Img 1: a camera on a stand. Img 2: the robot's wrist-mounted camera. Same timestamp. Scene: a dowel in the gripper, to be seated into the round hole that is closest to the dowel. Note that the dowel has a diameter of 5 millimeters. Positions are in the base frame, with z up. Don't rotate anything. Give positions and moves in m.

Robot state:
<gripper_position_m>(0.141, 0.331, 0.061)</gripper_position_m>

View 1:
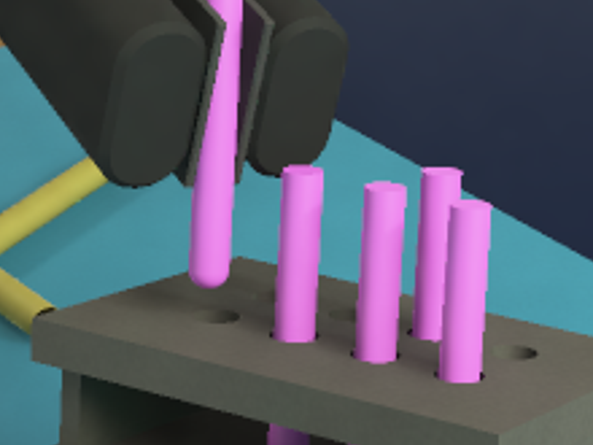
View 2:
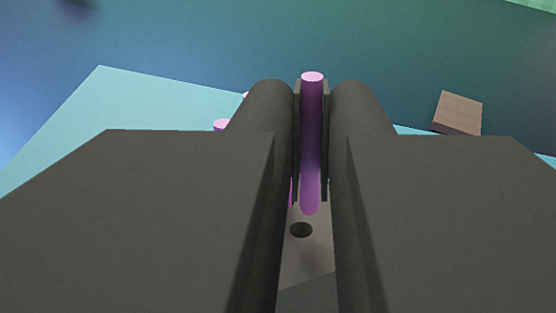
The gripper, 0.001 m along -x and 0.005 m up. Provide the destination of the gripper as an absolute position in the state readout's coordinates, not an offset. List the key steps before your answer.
Now at (0.141, 0.331, 0.061)
Move by (-0.001, 0.000, 0.005)
x: 0.141 - 0.001 = 0.140
y: 0.331 + 0.000 = 0.331
z: 0.061 + 0.005 = 0.066
So: (0.140, 0.331, 0.066)
